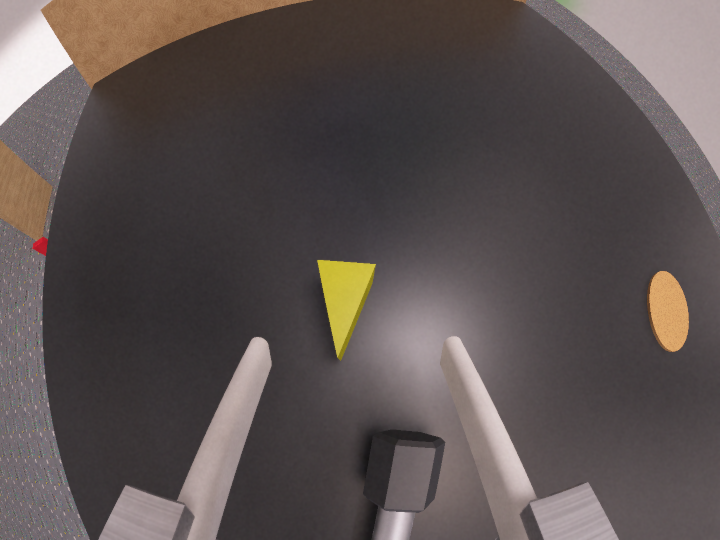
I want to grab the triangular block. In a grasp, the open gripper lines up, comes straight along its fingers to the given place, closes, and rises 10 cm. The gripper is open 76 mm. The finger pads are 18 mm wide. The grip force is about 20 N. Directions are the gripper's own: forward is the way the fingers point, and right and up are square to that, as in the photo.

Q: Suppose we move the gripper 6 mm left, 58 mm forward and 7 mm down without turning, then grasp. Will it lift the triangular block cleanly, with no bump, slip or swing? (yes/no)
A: yes

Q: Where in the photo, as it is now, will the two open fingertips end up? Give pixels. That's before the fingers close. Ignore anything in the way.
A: (285, 306) and (407, 306)

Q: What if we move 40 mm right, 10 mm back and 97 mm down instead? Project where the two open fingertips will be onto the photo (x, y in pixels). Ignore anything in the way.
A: (359, 485) and (478, 474)

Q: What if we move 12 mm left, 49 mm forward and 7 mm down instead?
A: (272, 312) and (399, 313)

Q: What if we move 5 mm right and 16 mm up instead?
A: (276, 323) and (455, 321)

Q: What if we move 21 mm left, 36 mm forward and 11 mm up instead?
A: (246, 294) and (387, 295)
